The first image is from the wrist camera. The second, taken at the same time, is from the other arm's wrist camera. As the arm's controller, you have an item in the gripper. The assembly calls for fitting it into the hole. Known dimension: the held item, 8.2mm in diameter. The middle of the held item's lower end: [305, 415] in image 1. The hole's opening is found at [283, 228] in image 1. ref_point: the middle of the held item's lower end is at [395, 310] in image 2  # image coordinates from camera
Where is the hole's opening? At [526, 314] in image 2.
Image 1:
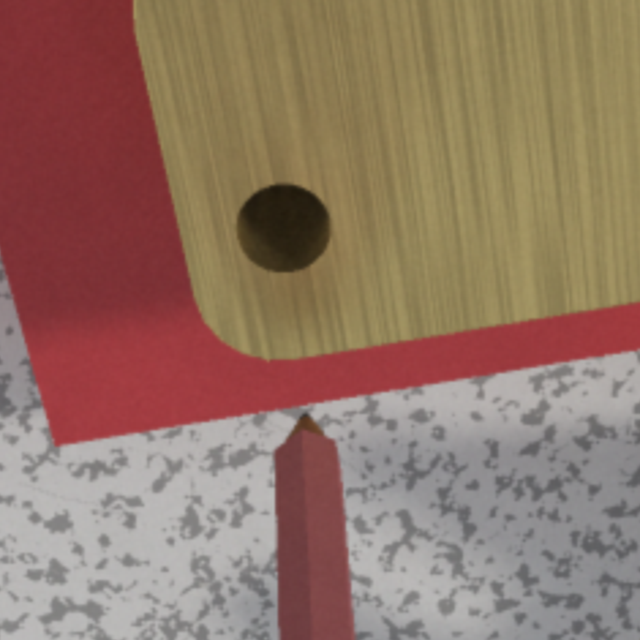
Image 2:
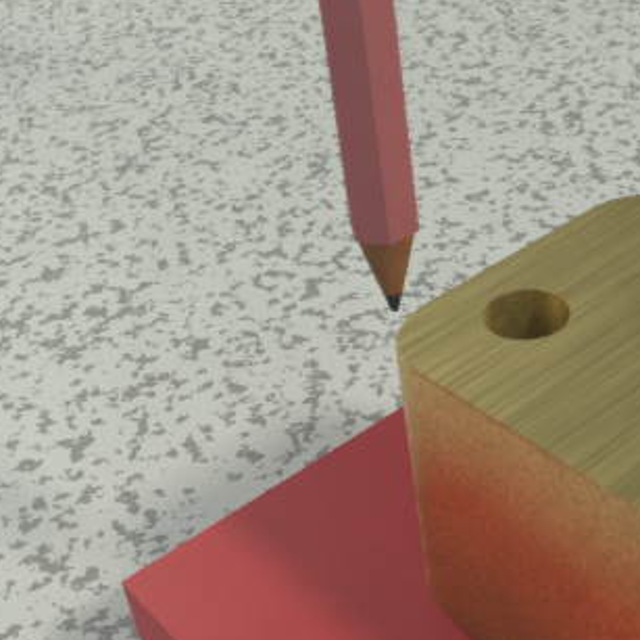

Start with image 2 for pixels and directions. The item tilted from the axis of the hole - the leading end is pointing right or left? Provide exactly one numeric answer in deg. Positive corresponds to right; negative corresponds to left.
-0.3
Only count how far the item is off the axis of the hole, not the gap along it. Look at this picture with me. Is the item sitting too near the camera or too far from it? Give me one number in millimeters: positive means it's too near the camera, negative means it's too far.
+11.4 mm
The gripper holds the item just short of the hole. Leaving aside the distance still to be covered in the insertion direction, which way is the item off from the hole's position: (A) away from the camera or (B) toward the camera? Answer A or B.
B
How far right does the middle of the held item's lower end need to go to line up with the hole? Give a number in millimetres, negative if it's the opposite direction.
15.7
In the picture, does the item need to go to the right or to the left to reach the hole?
It needs to go to the right.
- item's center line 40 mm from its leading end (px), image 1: [315, 600]
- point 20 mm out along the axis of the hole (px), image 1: [289, 303]
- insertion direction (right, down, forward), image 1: [-0.08, -0.56, 0.82]
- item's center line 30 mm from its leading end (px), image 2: [363, 65]
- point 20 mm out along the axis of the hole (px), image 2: [516, 175]
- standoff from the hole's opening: 10.3 mm
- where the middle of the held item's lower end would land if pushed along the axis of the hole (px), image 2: [404, 381]
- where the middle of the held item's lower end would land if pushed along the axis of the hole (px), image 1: [302, 374]
